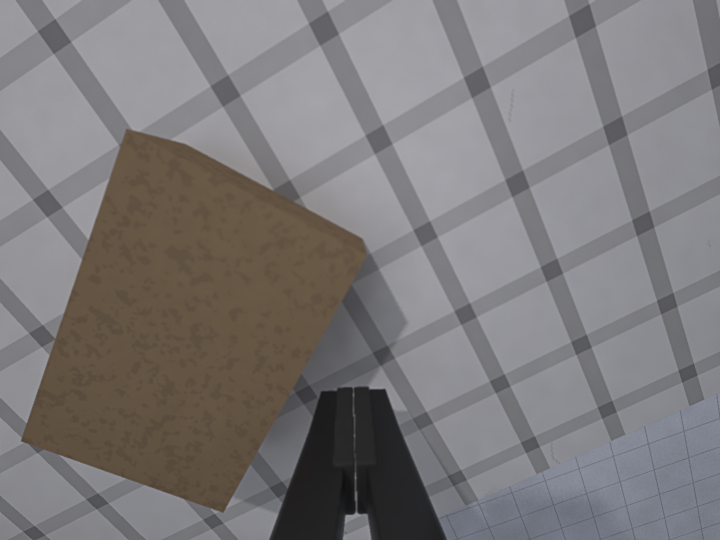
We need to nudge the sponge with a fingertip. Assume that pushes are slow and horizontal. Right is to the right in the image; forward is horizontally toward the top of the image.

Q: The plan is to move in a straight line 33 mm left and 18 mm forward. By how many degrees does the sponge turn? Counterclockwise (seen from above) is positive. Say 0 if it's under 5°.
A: 0
